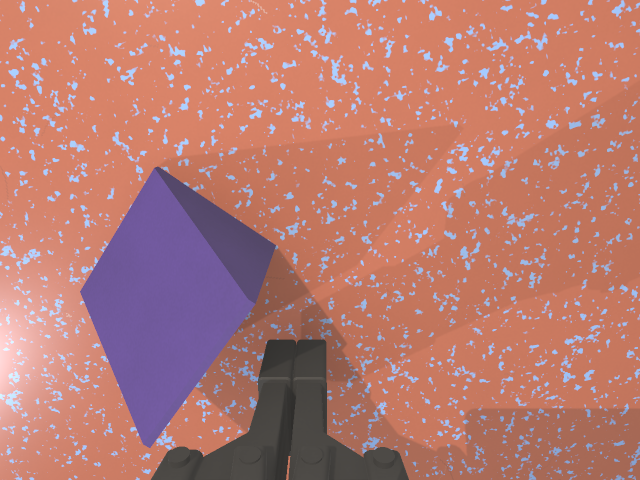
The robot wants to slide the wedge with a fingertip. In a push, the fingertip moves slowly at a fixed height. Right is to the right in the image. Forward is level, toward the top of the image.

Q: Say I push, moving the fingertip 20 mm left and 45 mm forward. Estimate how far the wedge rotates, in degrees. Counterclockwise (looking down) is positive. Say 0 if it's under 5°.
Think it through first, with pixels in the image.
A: The push goes from [297, 375] to [226, 242].
In the image, it goes mostly up.
The center of mass is at [181, 296]. Projected to the push's height, it's at [188, 287].
The push's line passes right of the center of mass.
Pushing up, right of the center of mass, turns it counterclockwise.
Answer: 35
